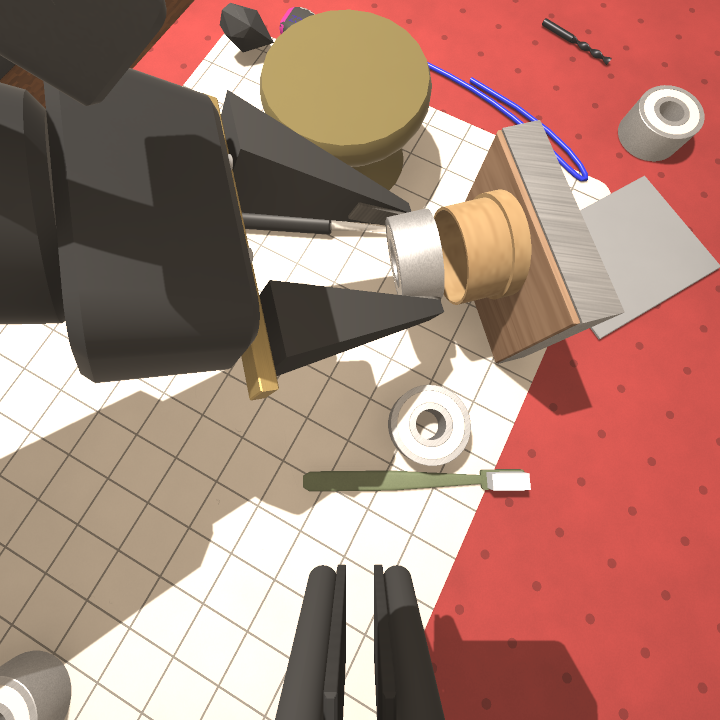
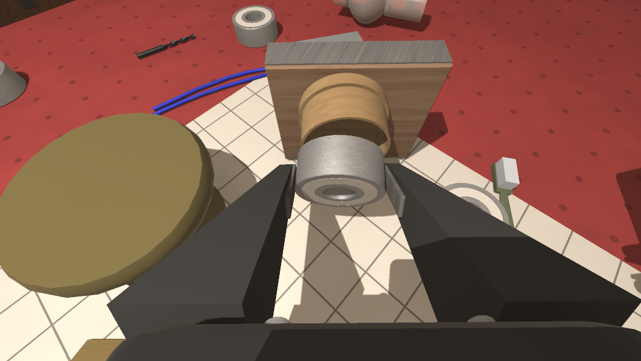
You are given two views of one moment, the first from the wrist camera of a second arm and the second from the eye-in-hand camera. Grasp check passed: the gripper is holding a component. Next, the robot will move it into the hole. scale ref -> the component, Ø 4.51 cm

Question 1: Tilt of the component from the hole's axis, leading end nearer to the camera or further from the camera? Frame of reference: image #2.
nearer
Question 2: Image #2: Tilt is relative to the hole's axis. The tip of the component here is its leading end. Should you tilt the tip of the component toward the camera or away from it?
away
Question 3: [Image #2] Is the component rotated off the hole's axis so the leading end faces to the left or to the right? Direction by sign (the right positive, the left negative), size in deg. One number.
5
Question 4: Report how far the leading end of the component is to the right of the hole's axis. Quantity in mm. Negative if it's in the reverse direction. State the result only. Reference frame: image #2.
-3
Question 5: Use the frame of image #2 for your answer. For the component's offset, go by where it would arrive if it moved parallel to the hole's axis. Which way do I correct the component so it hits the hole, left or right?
right
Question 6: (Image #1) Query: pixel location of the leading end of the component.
(432, 255)
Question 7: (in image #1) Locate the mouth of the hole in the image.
(447, 258)
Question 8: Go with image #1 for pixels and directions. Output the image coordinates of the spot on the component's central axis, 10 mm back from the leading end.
(413, 259)
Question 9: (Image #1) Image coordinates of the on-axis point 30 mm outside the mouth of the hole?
(391, 271)
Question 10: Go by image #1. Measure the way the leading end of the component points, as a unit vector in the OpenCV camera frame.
[0.98, -0.20, -0.06]
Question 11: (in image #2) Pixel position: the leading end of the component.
(340, 158)
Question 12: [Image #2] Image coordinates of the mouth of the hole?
(345, 148)
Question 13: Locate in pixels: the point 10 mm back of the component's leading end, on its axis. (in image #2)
(339, 175)
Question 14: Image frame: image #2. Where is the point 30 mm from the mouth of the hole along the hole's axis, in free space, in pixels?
(348, 197)
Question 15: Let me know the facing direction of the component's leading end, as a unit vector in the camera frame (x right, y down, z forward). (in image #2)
[0.06, -0.92, 0.40]
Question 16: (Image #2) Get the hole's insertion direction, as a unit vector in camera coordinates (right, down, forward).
[-0.01, -0.87, 0.49]
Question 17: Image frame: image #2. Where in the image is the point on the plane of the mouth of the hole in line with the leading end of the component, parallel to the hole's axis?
(339, 147)
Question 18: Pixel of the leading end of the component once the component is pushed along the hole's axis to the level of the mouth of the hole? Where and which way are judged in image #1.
(446, 252)
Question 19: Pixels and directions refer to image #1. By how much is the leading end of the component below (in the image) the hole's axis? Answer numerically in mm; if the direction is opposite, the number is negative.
-3
